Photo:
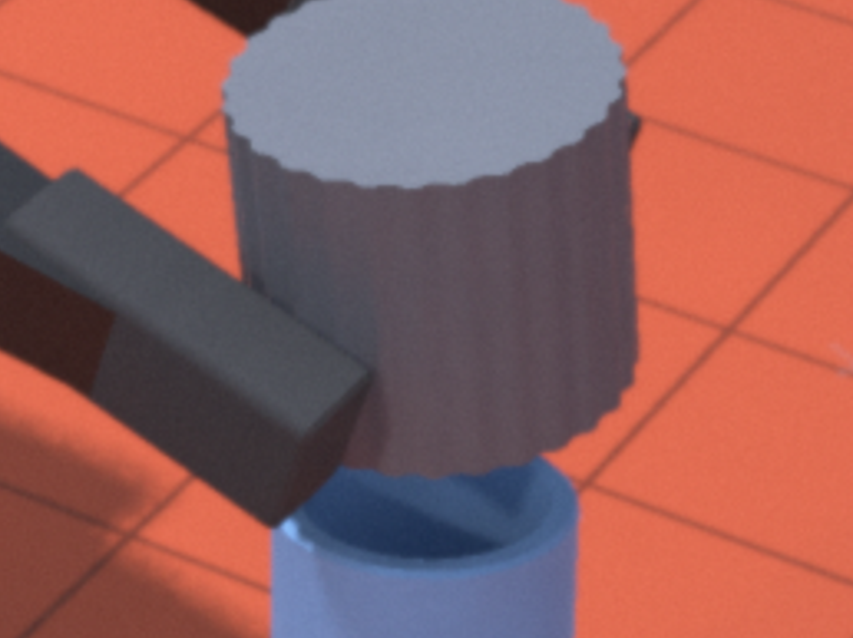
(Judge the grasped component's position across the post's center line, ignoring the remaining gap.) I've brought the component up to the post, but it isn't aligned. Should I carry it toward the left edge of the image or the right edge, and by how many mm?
The left edge, 1.3 mm
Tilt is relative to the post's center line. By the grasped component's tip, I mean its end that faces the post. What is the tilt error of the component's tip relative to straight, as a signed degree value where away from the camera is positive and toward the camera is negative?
+7.3°
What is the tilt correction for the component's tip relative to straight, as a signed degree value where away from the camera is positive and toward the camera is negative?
-7.3°
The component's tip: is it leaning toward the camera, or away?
away
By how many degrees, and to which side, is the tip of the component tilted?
4.8° to the right
